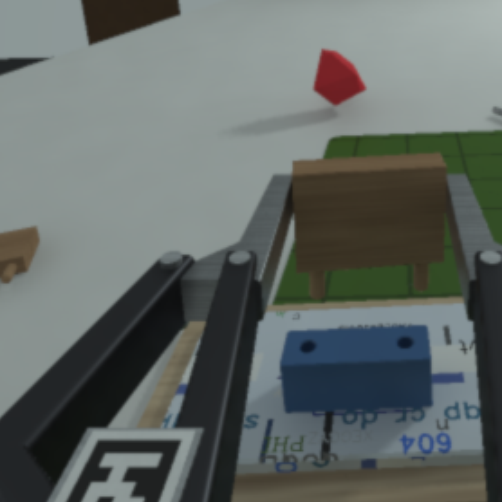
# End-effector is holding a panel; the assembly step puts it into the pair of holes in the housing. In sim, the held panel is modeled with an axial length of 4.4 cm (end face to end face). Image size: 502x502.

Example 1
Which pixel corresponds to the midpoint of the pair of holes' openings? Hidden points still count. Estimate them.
(356, 344)
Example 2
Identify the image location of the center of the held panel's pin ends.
(369, 291)
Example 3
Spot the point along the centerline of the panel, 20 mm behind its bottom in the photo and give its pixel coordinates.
(369, 235)
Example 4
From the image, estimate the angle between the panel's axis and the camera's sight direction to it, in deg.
52
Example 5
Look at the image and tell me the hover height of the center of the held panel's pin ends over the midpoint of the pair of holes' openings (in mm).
23.5
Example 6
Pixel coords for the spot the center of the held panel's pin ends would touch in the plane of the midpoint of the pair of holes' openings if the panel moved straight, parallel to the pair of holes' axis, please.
(373, 356)
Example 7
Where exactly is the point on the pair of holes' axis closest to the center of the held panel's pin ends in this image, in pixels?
(351, 281)
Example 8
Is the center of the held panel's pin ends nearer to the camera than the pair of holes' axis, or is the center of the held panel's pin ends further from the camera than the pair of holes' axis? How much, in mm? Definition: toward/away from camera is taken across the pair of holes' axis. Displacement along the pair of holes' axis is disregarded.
6.1 mm nearer
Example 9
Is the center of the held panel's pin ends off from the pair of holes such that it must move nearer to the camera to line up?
No
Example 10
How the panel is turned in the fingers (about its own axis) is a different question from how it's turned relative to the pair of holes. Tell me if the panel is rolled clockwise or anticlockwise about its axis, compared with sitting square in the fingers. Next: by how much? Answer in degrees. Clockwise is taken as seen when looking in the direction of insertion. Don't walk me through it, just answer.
7° anticlockwise
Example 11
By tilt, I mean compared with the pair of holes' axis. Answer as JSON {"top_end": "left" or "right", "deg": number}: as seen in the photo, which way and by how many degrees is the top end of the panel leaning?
{"top_end": "right", "deg": 3}
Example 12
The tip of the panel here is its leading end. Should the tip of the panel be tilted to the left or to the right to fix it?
The tip should be tilted to the right.
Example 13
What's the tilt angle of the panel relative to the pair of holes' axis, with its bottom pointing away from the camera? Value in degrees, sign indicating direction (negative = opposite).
3
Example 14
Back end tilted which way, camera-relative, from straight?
Toward the camera.
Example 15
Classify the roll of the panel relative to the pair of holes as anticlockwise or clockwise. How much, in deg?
7° anticlockwise
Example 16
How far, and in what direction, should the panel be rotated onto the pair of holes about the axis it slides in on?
7 degrees clockwise
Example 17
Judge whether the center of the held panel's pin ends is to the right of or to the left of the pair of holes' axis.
Right
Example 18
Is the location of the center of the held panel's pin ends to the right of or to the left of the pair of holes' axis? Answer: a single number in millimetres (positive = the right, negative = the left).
5.4
